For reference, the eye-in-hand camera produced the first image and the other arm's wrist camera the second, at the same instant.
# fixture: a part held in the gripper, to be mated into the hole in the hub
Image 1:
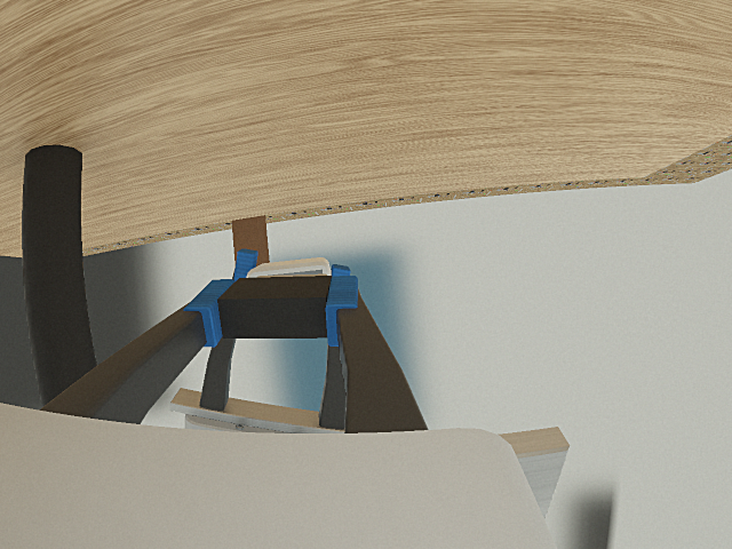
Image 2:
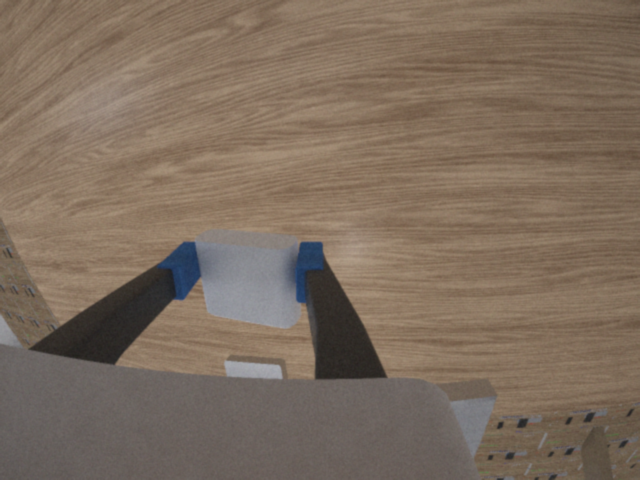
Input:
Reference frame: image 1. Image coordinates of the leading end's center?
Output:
[292, 282]

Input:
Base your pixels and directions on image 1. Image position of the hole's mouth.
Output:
[292, 279]

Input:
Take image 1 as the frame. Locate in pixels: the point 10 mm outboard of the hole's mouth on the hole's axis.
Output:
[291, 282]

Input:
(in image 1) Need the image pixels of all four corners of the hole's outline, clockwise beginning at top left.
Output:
[261, 276], [322, 269], [323, 283], [263, 290]

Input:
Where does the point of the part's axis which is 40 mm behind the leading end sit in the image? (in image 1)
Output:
[272, 317]

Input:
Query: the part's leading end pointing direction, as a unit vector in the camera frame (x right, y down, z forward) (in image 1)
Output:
[-0.01, -0.27, 0.96]

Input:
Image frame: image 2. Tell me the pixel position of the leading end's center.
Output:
[253, 359]

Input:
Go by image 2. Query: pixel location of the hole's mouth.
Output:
[249, 314]

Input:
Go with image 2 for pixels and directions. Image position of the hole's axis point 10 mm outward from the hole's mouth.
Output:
[251, 333]

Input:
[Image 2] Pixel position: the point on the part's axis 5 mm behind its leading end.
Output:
[255, 368]

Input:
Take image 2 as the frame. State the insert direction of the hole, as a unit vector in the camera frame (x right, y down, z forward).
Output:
[-0.02, -0.93, -0.38]

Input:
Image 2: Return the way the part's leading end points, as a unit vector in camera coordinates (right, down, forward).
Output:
[-0.09, -0.98, -0.20]

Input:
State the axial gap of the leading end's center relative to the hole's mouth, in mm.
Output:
27.3 mm

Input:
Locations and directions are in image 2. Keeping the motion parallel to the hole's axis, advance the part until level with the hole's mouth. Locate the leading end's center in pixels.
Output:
[246, 311]

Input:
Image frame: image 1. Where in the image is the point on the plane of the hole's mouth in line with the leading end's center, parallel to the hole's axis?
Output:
[296, 275]

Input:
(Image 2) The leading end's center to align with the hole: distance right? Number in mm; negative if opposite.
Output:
1.0

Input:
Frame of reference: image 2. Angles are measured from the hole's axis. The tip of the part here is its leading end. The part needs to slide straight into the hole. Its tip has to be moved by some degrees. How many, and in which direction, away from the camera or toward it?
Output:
11 degrees, toward the camera.

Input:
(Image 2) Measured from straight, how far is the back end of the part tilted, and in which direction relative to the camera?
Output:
11°, toward the camera

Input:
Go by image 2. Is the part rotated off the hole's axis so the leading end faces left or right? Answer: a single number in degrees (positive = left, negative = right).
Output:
1

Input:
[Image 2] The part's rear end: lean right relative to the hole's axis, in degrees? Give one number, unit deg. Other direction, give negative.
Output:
1

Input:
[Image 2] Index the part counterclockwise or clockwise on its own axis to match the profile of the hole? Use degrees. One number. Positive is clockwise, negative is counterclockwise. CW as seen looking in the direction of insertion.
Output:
-3

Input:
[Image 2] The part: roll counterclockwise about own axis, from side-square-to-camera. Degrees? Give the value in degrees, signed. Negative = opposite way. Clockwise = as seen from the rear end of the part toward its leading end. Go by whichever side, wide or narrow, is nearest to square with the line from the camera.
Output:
28

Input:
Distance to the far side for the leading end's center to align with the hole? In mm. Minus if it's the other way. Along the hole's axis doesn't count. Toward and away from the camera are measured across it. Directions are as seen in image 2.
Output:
-2.7

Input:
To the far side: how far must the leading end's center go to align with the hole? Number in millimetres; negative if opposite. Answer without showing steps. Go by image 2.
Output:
-2.7

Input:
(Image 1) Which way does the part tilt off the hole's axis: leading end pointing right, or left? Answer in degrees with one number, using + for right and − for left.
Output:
6

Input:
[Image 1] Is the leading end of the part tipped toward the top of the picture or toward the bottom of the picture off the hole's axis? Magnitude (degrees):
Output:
up, 10°

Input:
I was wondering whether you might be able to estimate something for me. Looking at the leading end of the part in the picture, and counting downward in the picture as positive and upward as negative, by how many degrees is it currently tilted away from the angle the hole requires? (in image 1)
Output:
-10°
